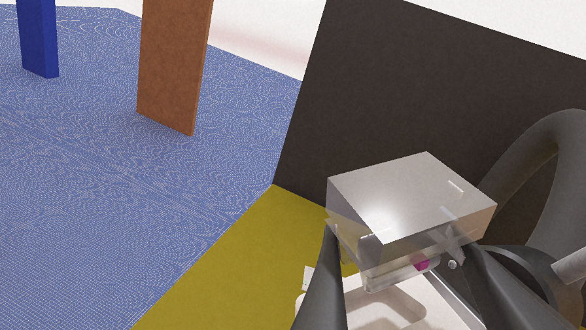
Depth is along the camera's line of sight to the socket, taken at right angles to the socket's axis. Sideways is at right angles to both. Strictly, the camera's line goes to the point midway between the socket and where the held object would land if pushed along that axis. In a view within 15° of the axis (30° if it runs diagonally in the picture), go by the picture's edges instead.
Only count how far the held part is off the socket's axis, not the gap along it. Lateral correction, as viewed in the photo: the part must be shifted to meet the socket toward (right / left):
Left
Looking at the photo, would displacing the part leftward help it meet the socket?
Yes
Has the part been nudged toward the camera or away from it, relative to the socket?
Away from it
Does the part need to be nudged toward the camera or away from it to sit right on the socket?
Toward it
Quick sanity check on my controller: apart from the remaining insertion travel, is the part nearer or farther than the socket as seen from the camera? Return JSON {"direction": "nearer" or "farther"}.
{"direction": "farther"}
